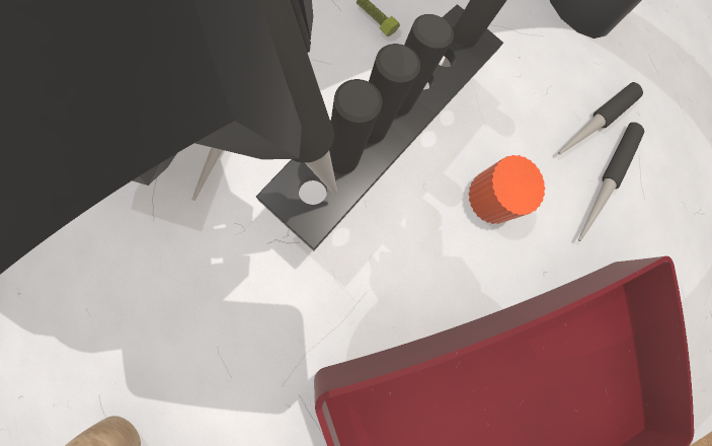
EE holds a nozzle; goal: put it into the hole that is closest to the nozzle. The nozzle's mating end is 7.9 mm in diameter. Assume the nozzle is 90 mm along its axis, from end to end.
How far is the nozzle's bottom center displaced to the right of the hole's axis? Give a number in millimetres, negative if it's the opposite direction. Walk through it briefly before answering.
Bottom at (335, 191), hole at (312, 190)
Gap along the axis ≈ 12.0 mm
Pushed straight in, it lands at (333, 199)
Its miss has a component of 20.5 px to the right
Scale that way ≈ 2.93 px/mm
Offset = 20.5 / 2.93 = 7.0 mm
Answer: 7.0

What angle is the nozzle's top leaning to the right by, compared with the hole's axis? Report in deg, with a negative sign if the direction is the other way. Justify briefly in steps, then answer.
Bottom at (335, 191)
30 mm back along its center line: (317, 157)
If it were straight, that would be at (342, 164)
The difference has a component of 25.1 px to the left
At about 4.17 px/mm, that's 25.1 / 4.17 = 6.0 mm
Its top leans asin(6.0 / 30) = 12° that way, so its bottom points to the right
Answer: -12

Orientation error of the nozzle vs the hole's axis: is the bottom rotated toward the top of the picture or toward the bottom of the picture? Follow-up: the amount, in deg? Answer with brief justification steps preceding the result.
Bottom at (335, 191)
30 mm back along its center line: (317, 157)
If it were straight, that would be at (342, 164)
The difference has a component of 6.6 px toward the top of the picture
At about 4.0 px/mm, that's 6.6 / 4.0 = 1.6 mm
Its top leans asin(1.6 / 30) = 3° that way, so its bottom points toward the bottom of the picture
Answer: down, 3°

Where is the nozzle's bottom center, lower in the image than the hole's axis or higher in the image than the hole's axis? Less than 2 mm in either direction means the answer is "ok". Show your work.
Bottom at (335, 191), hole at (312, 190)
Gap along the axis ≈ 12.0 mm
Pushed straight in, it lands at (333, 199)
Its miss has a component of 8.7 px toward the bottom of the picture
Scale that way ≈ 2.88 px/mm
Offset = 8.7 / 2.88 = 3.0 mm
Answer: lower
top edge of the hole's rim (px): (313, 175)
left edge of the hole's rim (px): (298, 189)
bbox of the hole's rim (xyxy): [298, 175, 327, 204]
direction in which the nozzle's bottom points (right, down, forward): [0.03, 0.24, 0.97]
